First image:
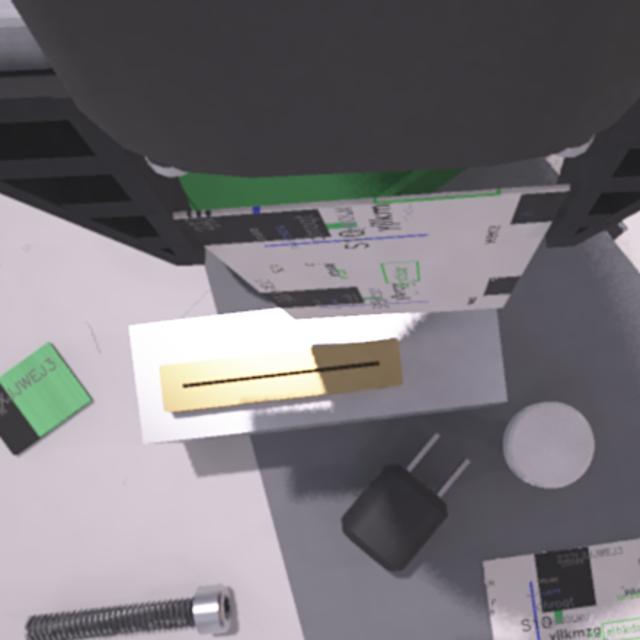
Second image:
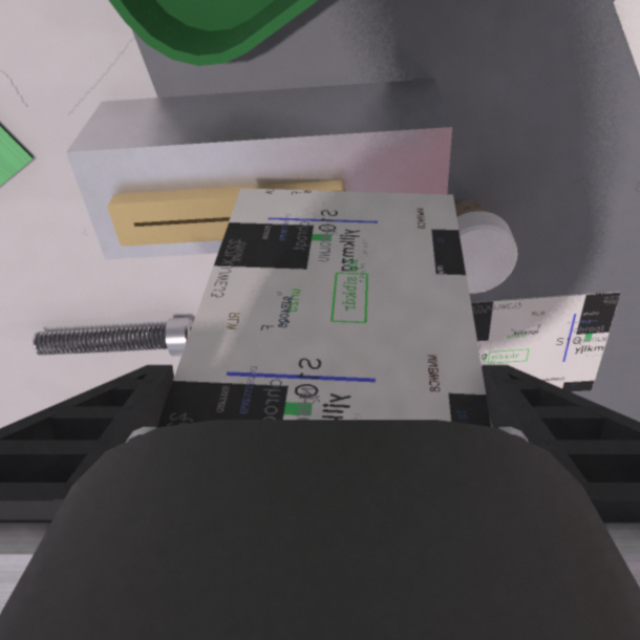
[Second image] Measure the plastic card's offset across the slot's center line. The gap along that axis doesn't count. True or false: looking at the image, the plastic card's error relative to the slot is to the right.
True
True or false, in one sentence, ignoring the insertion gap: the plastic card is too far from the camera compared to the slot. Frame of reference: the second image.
False, it is not too far from the camera.
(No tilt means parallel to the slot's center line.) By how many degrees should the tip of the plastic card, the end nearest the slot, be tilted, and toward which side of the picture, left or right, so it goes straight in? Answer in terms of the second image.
4° to the left
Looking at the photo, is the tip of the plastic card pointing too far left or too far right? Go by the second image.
It's pointing too far right.
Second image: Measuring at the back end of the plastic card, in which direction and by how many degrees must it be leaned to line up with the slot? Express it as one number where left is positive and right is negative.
-4°
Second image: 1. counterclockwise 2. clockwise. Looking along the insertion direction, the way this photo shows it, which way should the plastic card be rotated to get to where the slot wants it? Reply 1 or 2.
1
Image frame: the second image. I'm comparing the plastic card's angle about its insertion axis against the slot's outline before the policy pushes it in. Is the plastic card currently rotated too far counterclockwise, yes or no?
No.
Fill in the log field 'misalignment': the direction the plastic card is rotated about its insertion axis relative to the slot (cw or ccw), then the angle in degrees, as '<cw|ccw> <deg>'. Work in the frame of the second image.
cw 4
